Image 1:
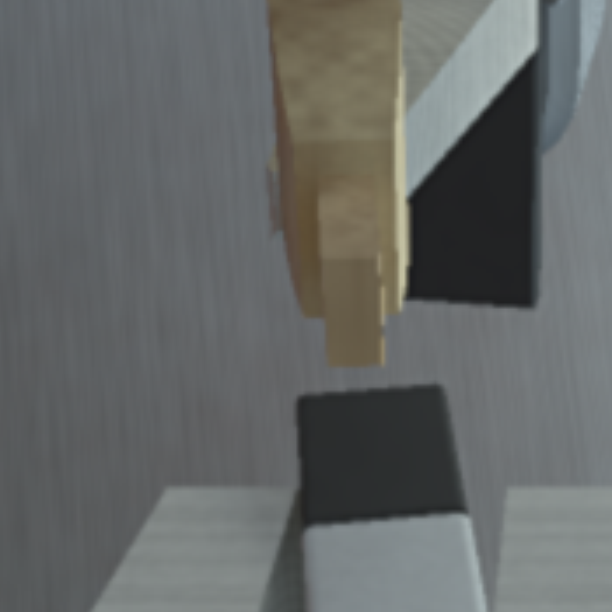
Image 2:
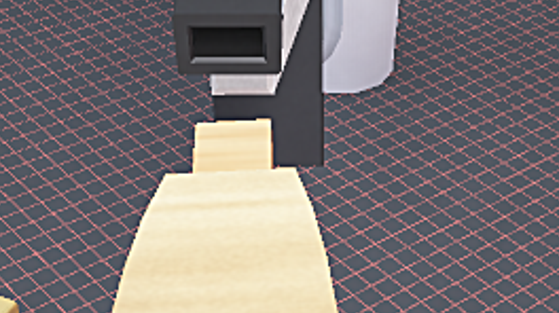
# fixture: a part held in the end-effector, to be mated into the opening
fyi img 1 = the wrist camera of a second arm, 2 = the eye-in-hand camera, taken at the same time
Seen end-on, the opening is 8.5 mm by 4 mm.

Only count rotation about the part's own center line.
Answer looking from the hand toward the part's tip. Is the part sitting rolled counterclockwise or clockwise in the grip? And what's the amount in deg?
0 degrees

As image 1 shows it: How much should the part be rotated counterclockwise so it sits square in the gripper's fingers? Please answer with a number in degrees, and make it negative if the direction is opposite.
0
